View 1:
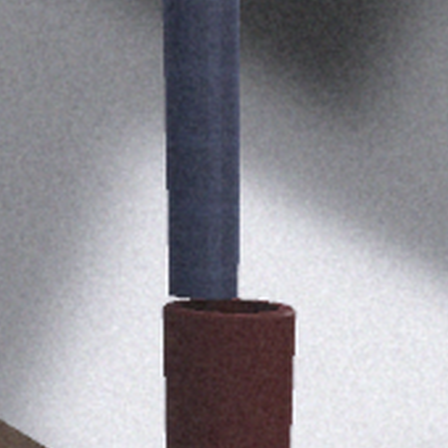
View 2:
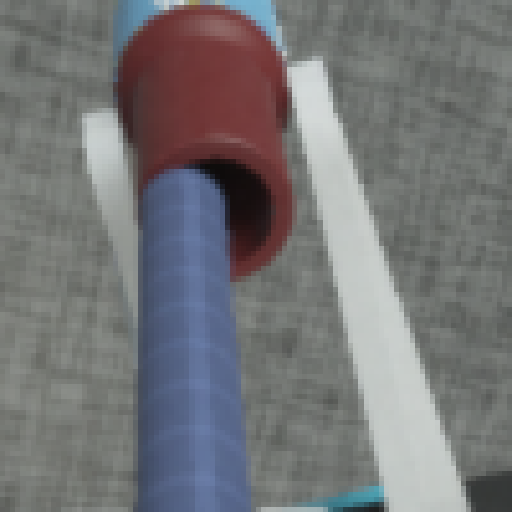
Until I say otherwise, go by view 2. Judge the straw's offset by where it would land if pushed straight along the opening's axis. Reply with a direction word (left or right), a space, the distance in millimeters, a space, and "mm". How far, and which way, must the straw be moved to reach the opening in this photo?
right 3.8 mm
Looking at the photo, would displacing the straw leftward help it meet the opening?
No
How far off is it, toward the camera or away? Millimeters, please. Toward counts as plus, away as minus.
+1.2 mm
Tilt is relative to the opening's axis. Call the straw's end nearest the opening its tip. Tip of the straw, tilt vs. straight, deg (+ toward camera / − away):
-3°
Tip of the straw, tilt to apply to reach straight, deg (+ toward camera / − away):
3°
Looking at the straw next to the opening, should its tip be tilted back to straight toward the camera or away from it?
Its tip should be tilted back toward the camera.
